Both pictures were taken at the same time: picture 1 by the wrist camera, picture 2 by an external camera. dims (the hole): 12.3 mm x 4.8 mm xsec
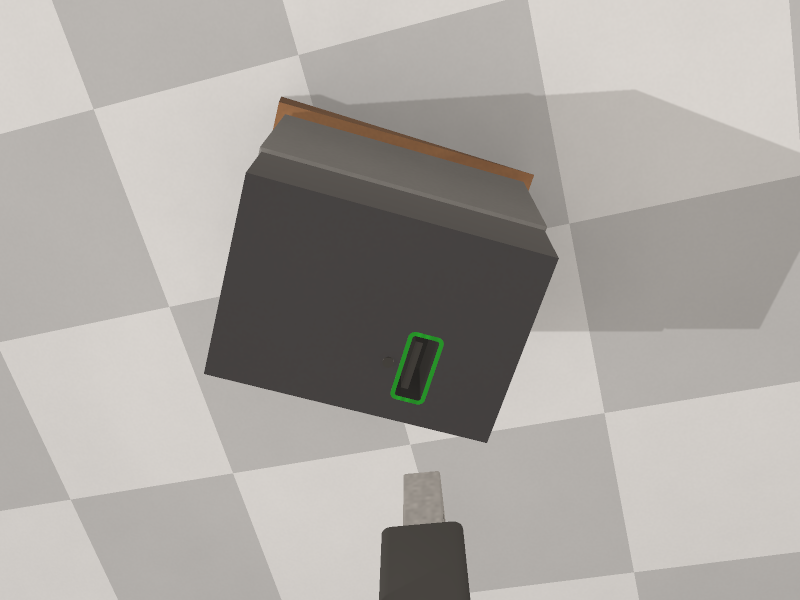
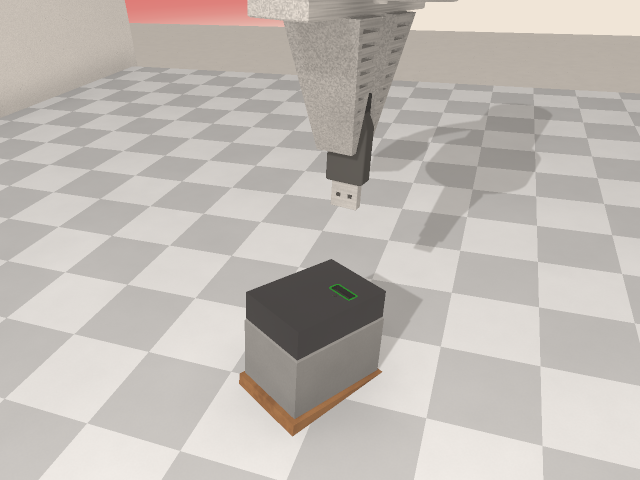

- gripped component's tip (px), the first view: (426, 510)
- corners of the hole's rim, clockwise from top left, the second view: (330, 287), (337, 284), (356, 296), (348, 299)
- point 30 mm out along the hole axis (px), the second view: (348, 233)
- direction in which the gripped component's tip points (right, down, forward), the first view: [0.00, -0.40, 0.92]

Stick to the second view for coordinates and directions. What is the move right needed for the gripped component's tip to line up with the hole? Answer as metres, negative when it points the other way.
0.002

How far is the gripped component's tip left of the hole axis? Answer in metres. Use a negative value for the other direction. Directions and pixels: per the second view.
0.002
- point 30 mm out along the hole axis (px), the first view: (419, 471)

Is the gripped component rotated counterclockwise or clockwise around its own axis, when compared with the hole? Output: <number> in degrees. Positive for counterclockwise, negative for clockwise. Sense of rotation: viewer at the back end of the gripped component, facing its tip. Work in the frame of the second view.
22

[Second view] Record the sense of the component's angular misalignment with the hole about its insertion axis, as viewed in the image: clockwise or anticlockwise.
anticlockwise
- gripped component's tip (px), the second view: (345, 205)
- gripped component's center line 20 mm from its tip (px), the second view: (348, 161)

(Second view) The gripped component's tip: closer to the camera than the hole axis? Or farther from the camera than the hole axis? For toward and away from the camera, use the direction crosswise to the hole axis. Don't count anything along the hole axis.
farther

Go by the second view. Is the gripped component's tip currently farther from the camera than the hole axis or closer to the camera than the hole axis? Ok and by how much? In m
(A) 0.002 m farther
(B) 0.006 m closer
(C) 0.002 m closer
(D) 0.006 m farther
A
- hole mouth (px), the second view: (343, 291)

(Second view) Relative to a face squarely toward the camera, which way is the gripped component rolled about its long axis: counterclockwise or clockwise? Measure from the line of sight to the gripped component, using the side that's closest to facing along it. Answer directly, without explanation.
clockwise
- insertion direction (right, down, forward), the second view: [-0.05, 0.90, 0.44]
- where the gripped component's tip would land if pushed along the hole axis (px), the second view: (338, 289)
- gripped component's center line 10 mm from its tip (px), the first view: (428, 567)
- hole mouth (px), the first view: (416, 368)
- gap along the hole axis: 0.042 m
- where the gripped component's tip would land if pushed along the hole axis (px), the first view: (420, 353)
